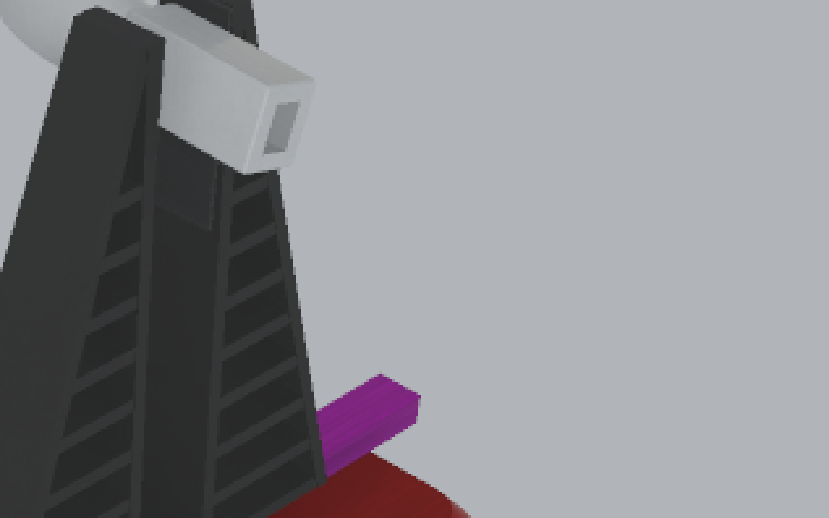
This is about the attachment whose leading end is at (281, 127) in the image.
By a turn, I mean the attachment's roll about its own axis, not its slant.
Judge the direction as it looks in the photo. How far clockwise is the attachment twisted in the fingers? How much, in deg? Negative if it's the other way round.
14
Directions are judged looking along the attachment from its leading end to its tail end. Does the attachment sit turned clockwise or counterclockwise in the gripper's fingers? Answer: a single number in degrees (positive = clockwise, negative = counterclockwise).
14
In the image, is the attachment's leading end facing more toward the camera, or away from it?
toward
